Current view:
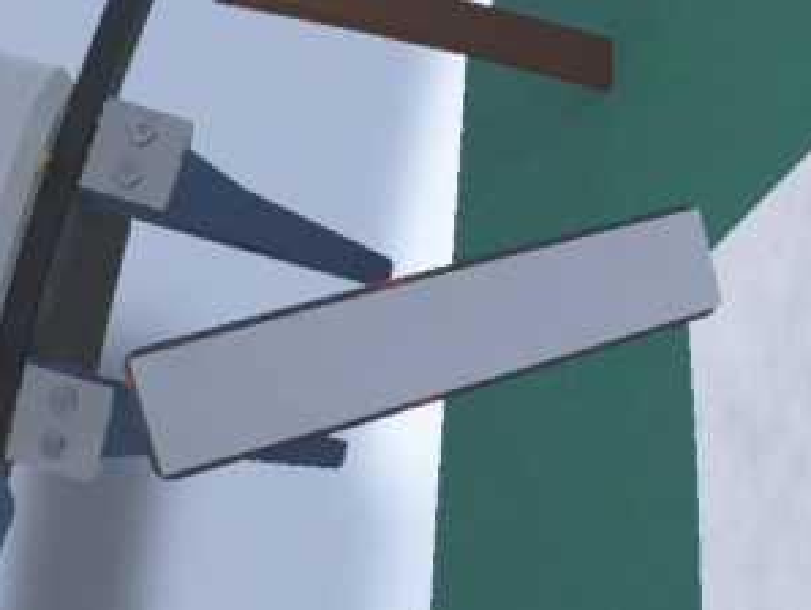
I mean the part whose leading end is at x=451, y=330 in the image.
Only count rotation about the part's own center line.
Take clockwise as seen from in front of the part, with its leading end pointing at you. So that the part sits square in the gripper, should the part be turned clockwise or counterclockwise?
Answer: clockwise
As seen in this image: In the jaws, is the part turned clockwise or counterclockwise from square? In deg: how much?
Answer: 31° counterclockwise
